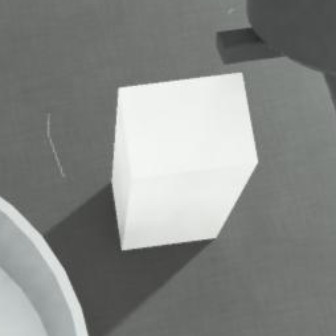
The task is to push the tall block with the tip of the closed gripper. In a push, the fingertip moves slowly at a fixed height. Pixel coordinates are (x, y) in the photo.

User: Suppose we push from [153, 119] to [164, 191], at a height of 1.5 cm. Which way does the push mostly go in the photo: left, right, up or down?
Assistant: down

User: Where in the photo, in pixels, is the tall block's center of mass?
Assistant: [173, 173]

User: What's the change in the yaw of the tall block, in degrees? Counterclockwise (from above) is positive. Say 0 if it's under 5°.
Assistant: 0
